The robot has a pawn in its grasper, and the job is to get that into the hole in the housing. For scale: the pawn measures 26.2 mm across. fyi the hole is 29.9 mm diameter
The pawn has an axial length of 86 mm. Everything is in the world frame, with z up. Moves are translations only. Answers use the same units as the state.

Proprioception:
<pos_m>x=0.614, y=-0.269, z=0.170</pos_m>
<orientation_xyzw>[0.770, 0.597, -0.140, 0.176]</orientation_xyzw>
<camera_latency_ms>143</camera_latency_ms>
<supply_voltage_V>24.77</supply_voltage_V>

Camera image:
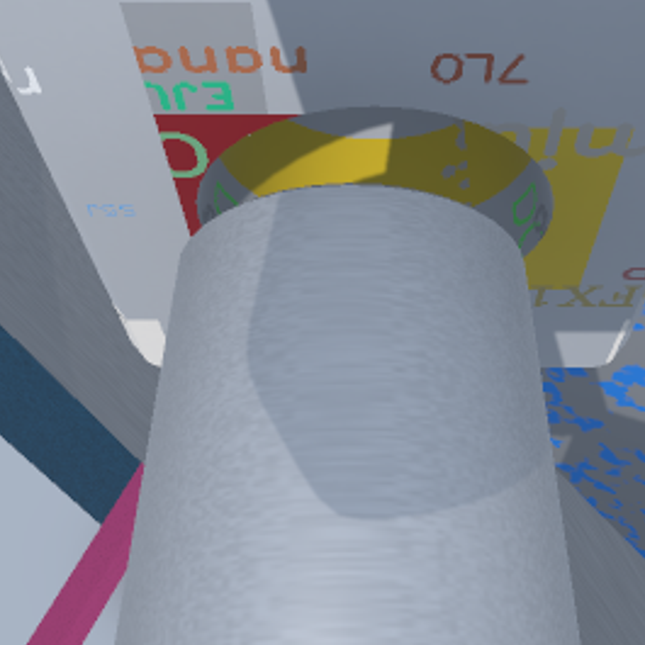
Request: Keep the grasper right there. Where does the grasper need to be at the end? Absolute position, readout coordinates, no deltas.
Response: x=0.614, y=-0.269, z=0.170
